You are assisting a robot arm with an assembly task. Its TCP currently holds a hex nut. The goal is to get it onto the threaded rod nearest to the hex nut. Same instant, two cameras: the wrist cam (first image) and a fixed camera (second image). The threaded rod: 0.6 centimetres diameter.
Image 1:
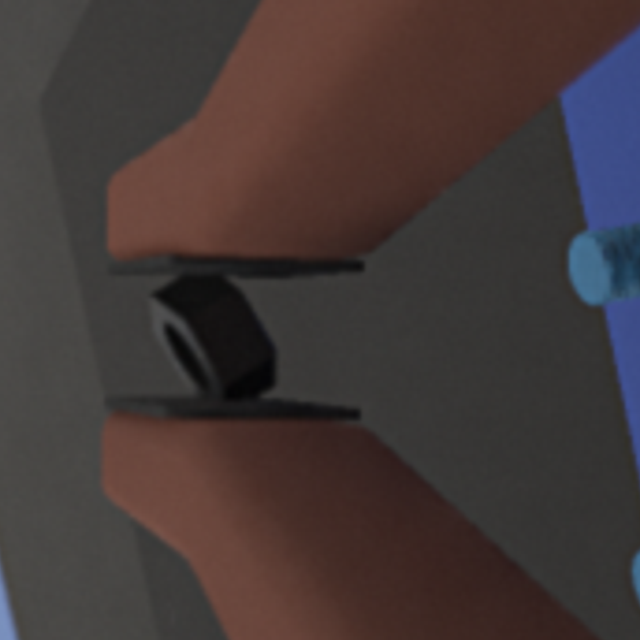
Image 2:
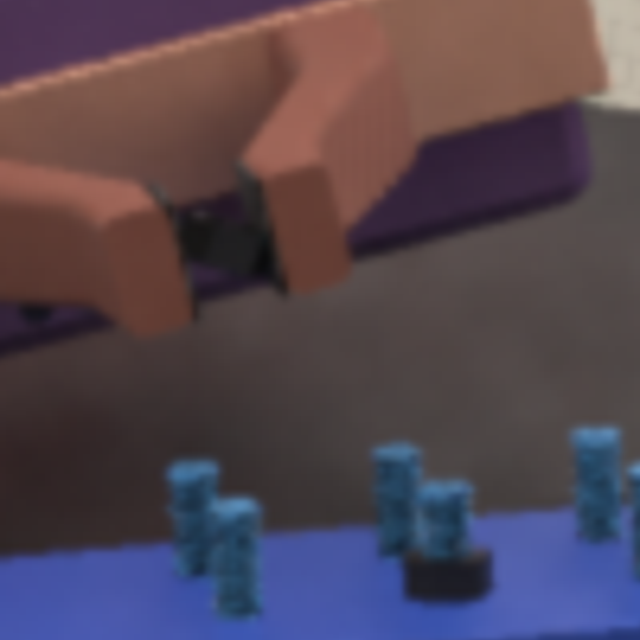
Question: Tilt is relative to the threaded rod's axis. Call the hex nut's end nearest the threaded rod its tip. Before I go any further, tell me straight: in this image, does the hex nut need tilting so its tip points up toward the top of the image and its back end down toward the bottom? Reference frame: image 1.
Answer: No
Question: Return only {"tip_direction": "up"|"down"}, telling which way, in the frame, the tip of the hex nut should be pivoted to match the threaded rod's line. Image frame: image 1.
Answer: {"tip_direction": "down"}
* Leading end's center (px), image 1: (241, 323)
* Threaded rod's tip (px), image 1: (587, 269)
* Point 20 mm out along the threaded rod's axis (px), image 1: (353, 314)
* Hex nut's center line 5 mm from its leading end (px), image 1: (187, 356)
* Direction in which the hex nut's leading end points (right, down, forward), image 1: [0.84, -0.51, 0.19]
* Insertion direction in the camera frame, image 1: [0.96, -0.17, 0.21]
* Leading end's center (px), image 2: (217, 266)
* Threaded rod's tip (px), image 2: (233, 505)
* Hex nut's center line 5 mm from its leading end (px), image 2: (230, 224)
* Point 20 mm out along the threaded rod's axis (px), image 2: (225, 334)
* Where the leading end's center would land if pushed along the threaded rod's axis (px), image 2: (228, 508)
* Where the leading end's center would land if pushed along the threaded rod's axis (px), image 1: (573, 260)
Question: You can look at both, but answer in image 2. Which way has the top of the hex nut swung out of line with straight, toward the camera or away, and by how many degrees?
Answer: Away from the camera, 2.8°
